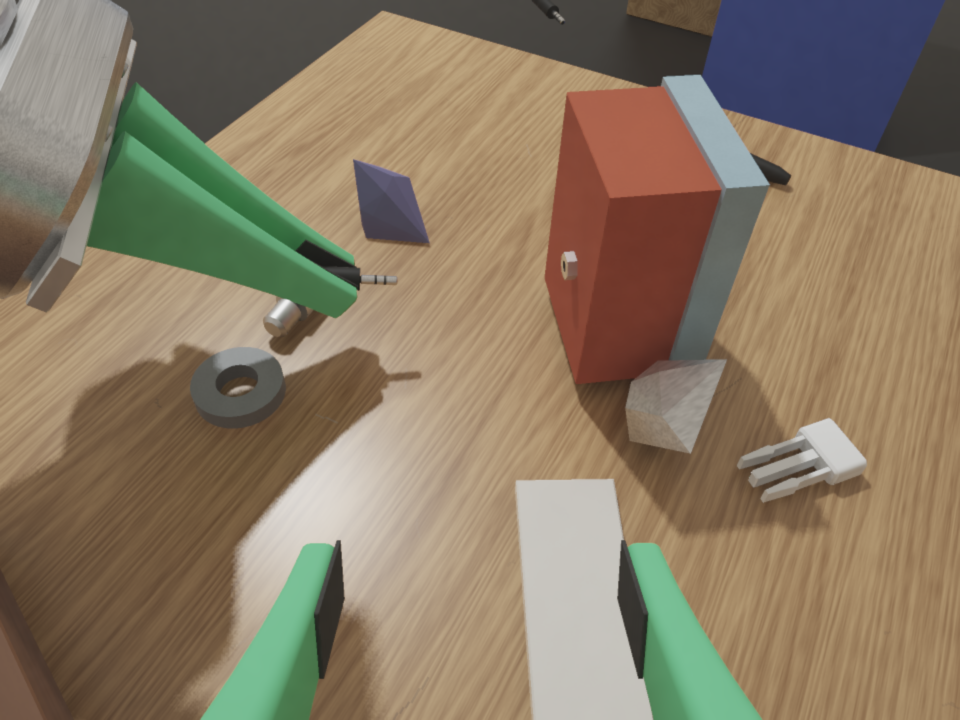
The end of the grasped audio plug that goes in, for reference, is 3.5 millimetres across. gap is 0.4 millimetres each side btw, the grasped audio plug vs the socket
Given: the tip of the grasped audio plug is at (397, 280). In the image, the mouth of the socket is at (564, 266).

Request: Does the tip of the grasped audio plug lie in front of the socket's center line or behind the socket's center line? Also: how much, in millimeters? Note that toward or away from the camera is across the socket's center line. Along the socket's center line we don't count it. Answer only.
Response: 21.5 mm behind
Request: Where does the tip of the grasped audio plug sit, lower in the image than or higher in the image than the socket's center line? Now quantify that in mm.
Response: 0.1 mm lower
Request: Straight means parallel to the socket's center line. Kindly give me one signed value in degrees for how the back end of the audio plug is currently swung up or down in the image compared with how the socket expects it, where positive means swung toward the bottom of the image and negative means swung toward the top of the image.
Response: -7°
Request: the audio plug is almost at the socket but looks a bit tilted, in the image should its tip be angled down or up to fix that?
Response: its tip should be angled up.
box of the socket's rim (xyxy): [562, 260, 565, 272]
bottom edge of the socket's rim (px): (564, 272)
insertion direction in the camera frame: [0.99, -0.10, 0.12]
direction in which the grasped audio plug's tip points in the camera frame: [0.99, 0.02, 0.16]
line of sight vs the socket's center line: 77°
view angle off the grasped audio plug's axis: 87°
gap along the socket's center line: 59.4 mm
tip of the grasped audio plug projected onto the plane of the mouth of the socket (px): (551, 267)
